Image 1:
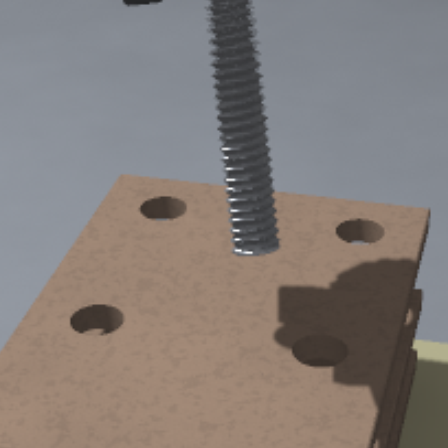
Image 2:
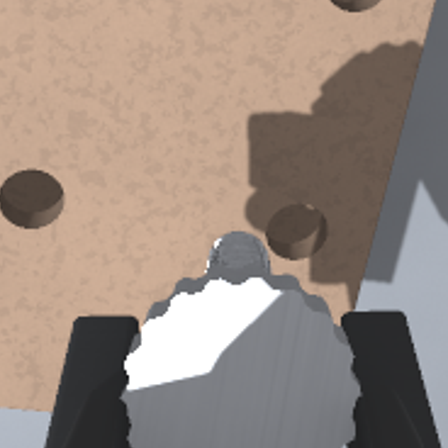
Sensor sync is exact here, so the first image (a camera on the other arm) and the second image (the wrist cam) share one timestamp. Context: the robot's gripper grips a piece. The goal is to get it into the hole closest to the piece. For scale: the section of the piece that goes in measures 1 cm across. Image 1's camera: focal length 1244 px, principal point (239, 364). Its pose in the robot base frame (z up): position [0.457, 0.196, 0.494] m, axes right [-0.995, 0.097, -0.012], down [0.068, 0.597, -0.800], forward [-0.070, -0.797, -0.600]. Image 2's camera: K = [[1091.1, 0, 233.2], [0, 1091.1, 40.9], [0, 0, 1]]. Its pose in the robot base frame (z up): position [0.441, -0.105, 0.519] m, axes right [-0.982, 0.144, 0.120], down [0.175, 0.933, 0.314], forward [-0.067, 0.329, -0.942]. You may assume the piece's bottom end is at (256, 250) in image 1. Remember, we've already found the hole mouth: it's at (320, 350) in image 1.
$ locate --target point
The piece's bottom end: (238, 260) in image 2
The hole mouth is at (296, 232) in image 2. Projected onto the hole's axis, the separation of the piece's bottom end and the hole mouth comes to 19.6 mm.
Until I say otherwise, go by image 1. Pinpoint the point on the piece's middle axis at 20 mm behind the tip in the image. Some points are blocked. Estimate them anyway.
(245, 149)
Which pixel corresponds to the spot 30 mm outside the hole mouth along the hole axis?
(324, 221)
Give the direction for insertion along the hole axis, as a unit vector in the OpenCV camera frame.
[0.01, 0.80, 0.60]
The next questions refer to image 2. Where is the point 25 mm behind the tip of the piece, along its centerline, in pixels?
(239, 297)
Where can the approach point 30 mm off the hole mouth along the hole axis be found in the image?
(330, 324)
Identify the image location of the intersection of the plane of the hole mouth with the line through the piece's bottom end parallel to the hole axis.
(224, 205)
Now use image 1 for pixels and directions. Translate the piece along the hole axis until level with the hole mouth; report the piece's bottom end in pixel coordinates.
(256, 331)
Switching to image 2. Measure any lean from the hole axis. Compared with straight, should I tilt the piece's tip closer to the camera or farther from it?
Closer to the camera.
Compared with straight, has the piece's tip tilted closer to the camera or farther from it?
Farther from the camera.
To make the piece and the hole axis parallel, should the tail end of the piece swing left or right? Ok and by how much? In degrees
1° right
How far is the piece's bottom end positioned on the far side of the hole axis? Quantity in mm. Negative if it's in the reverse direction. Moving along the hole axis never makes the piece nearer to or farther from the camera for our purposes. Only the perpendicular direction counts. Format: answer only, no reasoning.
-9.6
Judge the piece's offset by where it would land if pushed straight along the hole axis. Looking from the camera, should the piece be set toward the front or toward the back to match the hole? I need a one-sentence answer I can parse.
It should be set toward the back.
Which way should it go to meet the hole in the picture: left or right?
Right
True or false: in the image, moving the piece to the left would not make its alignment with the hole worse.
False
